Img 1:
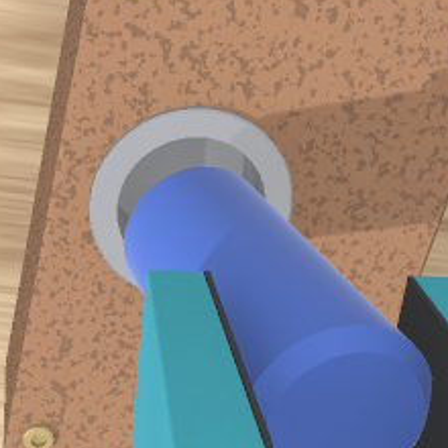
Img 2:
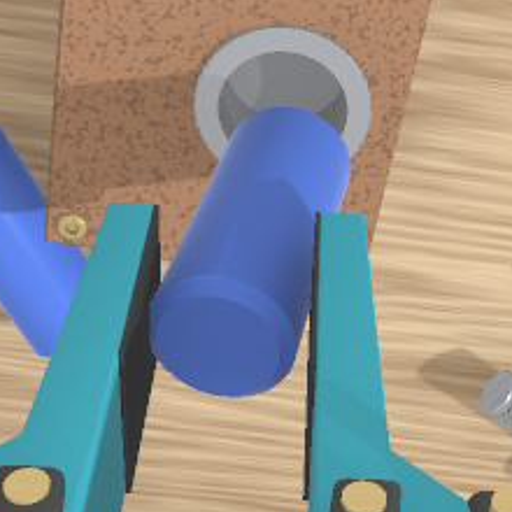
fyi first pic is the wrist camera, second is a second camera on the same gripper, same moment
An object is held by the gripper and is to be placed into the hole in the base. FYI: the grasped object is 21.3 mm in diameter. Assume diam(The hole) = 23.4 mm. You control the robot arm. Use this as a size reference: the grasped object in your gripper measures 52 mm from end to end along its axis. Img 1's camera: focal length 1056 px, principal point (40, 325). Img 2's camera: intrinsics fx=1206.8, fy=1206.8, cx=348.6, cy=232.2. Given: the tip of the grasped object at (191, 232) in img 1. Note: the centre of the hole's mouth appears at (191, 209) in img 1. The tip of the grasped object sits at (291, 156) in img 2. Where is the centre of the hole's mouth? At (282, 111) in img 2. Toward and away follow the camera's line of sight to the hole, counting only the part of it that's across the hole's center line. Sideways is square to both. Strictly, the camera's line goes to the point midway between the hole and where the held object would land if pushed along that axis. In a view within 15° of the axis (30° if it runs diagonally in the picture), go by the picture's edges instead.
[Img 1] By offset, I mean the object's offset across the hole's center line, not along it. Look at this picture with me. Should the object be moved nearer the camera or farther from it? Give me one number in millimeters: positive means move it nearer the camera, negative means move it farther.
-2.3 mm

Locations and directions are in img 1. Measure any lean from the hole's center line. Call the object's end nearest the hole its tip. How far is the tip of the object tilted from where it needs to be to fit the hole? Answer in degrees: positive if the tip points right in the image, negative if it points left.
-9°

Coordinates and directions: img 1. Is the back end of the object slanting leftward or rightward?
It slants rightward.
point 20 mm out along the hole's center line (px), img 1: (211, 262)
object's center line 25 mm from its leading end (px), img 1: (251, 308)
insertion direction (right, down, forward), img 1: [-0.02, -0.47, 0.88]
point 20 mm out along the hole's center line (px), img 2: (278, 167)
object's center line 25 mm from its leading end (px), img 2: (260, 236)
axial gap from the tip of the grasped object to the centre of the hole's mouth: 13.3 mm
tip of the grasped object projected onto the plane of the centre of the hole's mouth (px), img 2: (293, 119)
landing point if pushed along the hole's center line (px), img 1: (179, 198)
